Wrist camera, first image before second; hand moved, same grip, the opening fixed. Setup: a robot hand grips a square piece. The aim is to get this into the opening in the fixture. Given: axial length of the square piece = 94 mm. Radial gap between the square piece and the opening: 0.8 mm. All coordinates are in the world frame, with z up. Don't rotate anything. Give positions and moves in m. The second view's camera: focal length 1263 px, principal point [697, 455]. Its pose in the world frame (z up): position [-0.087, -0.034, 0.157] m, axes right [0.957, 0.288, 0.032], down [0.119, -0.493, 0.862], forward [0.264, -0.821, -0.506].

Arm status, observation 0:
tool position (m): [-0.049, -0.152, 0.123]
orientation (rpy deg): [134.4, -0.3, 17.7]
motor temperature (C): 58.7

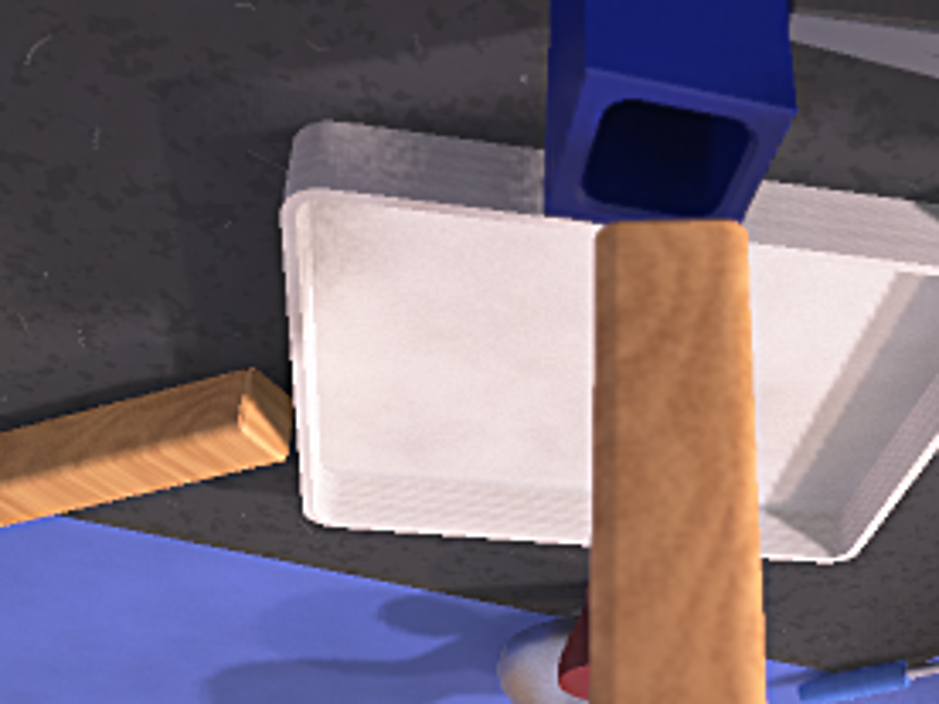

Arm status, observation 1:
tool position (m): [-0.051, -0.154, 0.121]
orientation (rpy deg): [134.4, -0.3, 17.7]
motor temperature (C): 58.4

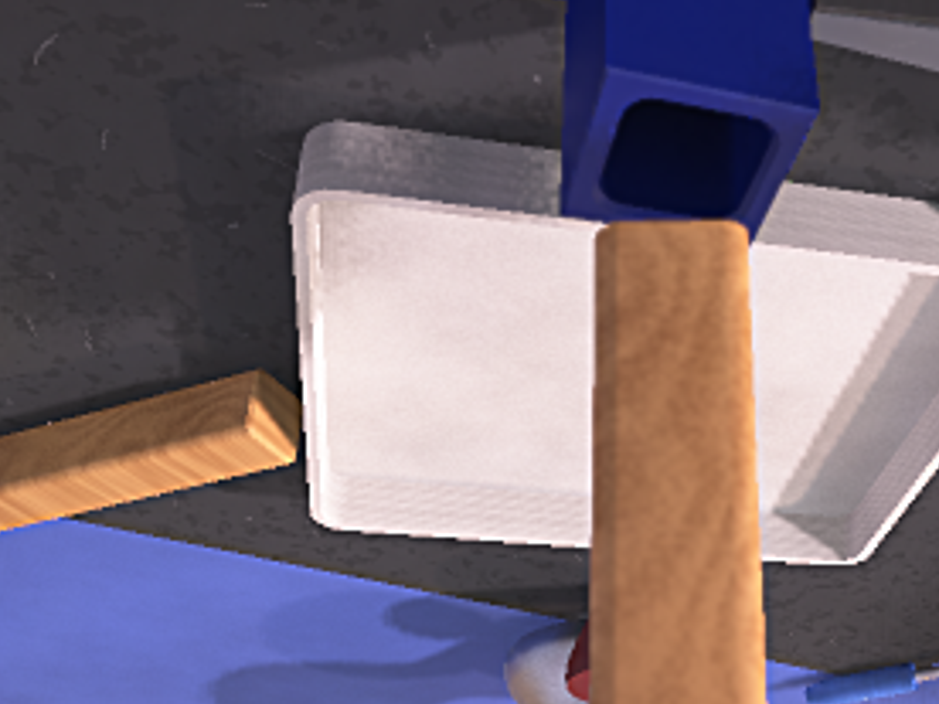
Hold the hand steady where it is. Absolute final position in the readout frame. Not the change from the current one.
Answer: [-0.051, -0.154, 0.121]
